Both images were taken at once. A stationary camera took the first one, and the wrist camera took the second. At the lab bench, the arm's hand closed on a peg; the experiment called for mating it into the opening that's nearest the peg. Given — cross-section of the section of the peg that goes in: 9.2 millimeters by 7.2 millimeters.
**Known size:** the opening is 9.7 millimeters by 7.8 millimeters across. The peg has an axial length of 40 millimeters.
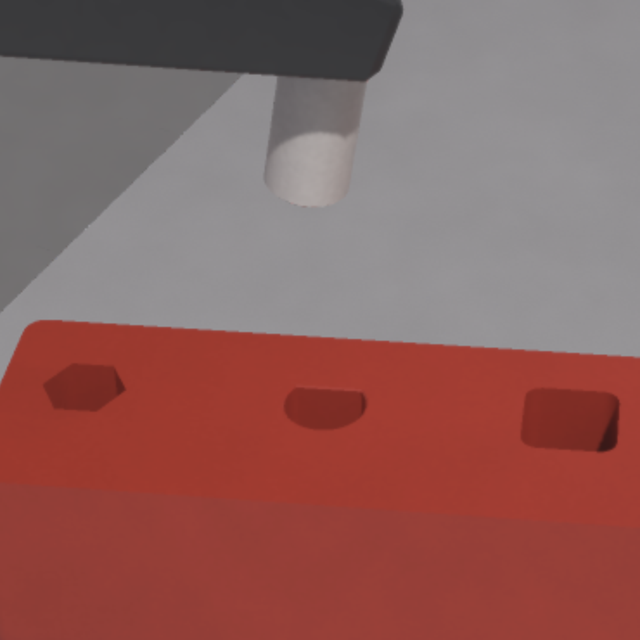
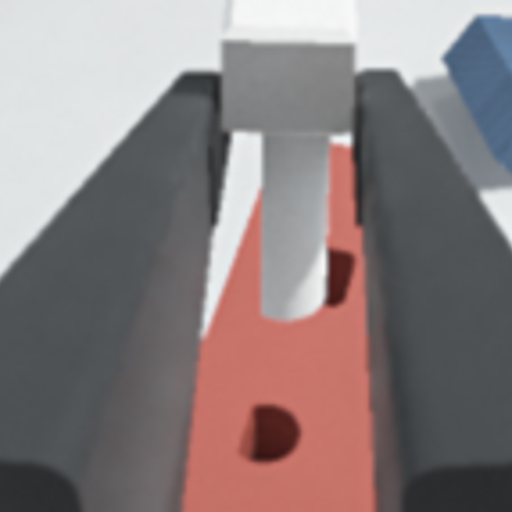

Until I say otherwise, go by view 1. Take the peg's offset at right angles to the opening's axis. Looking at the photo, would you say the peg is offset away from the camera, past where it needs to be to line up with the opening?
No
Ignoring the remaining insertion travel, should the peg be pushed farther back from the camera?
Yes.
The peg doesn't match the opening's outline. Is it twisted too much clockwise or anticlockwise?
anticlockwise
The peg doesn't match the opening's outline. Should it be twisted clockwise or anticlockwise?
clockwise
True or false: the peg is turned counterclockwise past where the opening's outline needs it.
True
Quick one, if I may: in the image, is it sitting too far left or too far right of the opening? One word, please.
left
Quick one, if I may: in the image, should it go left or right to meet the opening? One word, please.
right
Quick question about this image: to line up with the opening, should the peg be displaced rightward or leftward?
It should be displaced rightward.
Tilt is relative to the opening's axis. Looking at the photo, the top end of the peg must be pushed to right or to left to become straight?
left
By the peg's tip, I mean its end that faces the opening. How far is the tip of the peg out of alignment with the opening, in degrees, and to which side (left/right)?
9.4 degrees, left
